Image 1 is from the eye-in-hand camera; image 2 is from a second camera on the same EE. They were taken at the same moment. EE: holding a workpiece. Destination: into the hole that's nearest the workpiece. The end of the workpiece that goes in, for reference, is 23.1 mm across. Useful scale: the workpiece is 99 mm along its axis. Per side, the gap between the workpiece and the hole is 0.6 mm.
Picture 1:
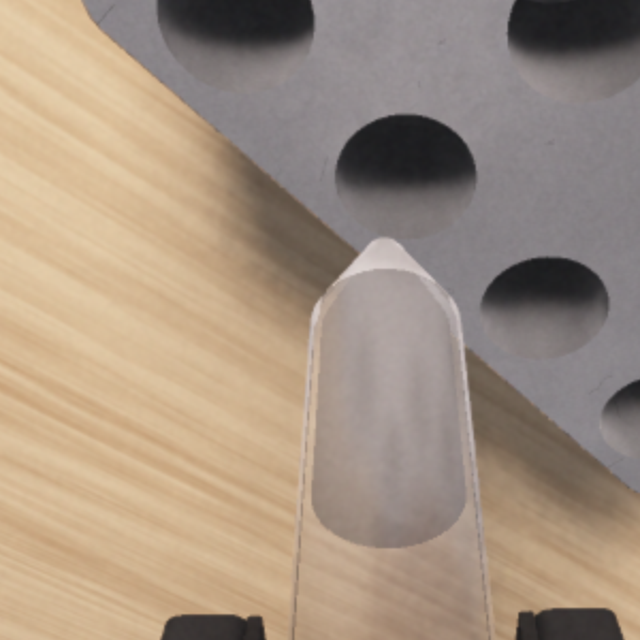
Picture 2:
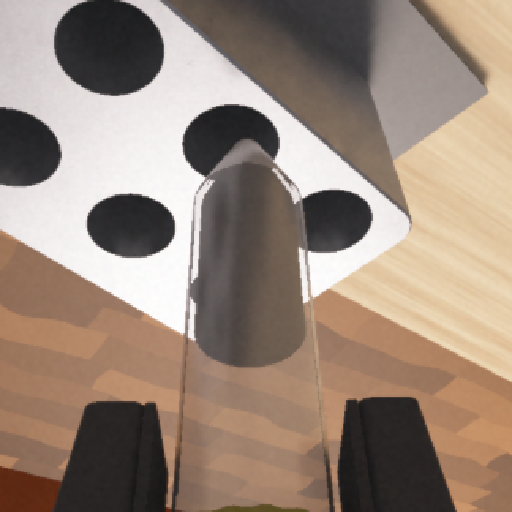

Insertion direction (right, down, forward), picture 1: [0.03, -0.65, 0.76]
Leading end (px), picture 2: (246, 149)
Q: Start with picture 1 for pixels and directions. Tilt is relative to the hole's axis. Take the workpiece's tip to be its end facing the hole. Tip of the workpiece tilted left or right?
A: Left
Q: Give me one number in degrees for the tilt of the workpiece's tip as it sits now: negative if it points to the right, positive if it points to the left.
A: +2°
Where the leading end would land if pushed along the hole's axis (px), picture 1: (386, 216)
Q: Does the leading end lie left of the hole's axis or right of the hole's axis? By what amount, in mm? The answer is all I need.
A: 3.1 mm left
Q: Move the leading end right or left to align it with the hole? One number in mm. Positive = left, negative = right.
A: -3.1
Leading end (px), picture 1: (384, 252)
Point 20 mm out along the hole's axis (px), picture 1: (403, 243)
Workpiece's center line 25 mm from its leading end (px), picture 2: (248, 221)
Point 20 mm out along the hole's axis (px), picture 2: (234, 197)
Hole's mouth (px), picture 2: (231, 145)
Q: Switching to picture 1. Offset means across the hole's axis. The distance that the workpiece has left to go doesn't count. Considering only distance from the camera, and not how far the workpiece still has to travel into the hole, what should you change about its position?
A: Move it closer to the camera
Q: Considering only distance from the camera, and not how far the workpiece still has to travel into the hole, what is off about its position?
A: It is too far from the camera
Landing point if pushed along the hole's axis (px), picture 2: (244, 120)
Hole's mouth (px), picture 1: (405, 179)
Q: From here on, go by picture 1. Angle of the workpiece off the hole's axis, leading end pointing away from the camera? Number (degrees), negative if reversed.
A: -1
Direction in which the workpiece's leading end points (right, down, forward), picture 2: [-0.01, -0.66, 0.75]
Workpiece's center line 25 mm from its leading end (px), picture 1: (386, 348)
